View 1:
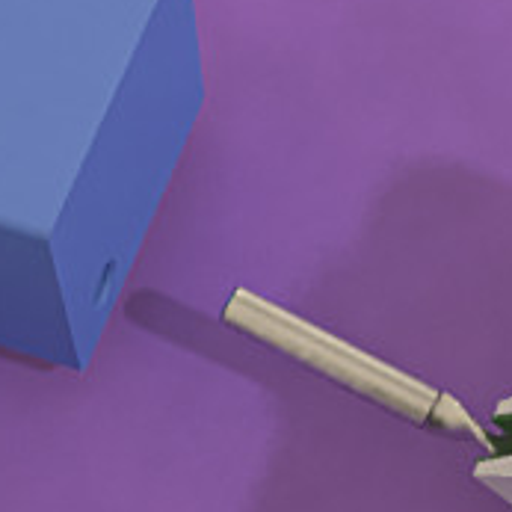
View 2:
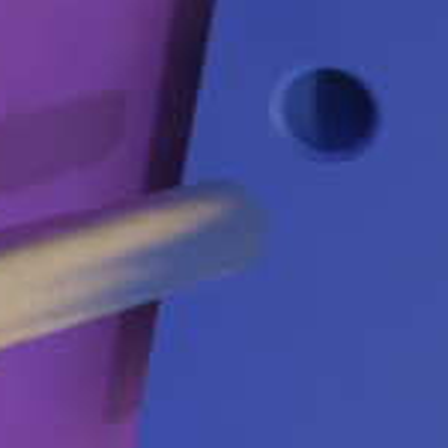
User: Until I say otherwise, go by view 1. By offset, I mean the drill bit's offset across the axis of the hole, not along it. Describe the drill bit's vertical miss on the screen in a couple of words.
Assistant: Too far up
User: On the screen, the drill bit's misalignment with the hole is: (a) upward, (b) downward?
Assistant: (a) upward
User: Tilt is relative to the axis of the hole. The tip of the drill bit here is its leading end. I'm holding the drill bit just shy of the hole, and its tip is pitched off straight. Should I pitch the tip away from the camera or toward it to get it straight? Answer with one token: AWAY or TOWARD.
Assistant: AWAY
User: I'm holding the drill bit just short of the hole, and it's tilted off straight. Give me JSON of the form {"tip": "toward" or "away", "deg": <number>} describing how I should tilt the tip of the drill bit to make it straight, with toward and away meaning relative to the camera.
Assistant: {"tip": "away", "deg": 3.8}
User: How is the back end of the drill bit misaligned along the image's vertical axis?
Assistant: Tilted down
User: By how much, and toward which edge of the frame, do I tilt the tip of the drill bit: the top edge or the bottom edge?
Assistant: 10.1° toward the bottom edge
